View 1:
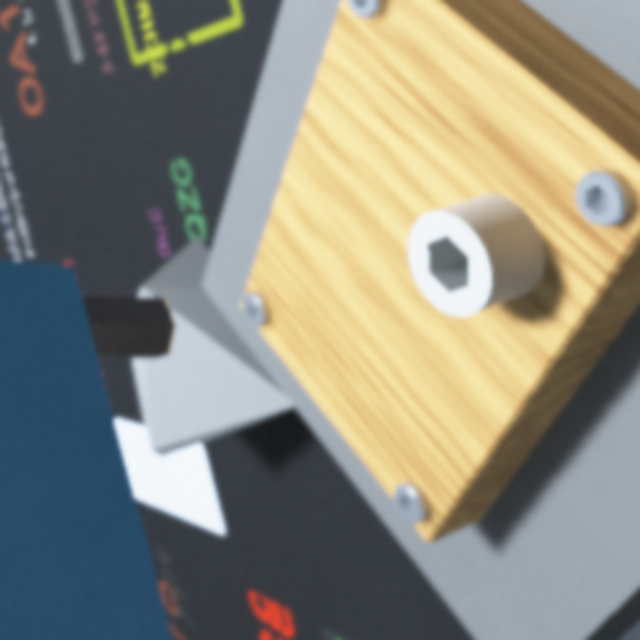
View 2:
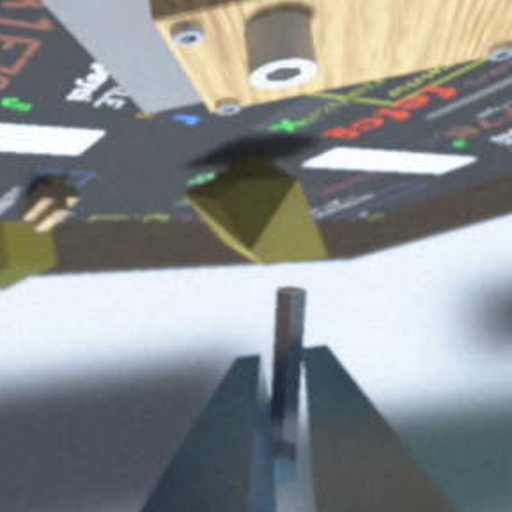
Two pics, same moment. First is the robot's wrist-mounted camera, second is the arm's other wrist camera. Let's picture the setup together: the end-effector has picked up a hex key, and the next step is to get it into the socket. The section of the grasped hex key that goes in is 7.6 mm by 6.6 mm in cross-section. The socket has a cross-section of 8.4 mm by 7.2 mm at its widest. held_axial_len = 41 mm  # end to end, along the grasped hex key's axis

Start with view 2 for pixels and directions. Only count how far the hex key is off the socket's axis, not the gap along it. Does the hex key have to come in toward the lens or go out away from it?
in
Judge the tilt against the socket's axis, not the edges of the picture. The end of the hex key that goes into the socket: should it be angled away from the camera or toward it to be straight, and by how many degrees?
Away from the camera, 14.0°
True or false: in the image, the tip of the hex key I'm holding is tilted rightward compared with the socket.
True
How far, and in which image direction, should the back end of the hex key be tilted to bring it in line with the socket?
11.7° to the right
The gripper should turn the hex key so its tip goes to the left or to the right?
So the tip goes to the left.
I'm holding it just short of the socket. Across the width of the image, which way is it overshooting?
To the left.
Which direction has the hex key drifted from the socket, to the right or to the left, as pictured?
It has drifted to the left.
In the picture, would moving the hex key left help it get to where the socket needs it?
No
